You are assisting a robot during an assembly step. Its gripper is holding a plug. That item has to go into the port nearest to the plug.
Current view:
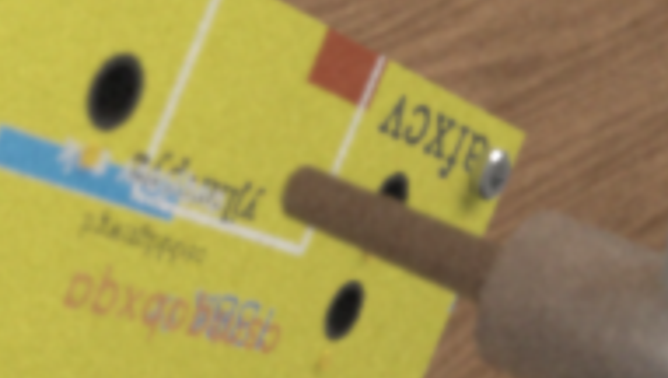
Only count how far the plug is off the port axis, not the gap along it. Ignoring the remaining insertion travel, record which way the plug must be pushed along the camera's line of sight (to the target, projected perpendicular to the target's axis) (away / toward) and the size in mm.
Away, 1.6 mm
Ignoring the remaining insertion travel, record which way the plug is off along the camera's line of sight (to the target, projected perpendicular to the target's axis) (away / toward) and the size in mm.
Toward, 1.6 mm
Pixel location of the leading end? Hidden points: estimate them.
[293, 188]
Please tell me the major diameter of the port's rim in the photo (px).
61 px
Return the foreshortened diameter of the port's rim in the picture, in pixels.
39 px
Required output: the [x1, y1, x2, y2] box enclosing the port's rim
[93, 62, 137, 121]
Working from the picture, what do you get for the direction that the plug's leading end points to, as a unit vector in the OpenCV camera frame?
[-0.69, -0.30, 0.66]
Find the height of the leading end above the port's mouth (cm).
1.90 cm
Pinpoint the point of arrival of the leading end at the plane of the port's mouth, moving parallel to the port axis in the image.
[96, 102]
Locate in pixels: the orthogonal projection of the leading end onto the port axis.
[312, 175]
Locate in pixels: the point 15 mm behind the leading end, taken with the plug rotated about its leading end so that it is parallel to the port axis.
[481, 271]
